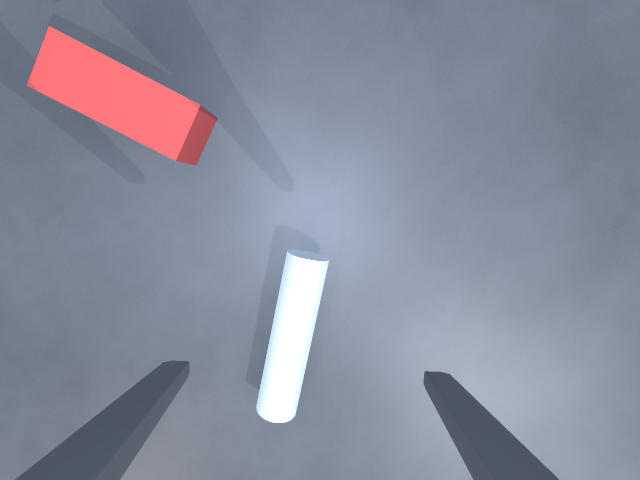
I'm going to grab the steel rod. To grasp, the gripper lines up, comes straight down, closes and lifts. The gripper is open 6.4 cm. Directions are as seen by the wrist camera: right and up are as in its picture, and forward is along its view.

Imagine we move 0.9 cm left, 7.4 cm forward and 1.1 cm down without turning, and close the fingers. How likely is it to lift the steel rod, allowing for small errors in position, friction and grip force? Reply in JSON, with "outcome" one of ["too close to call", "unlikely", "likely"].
{"outcome": "too close to call"}

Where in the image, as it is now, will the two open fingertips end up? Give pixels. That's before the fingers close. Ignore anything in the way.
[229, 332] and [359, 338]
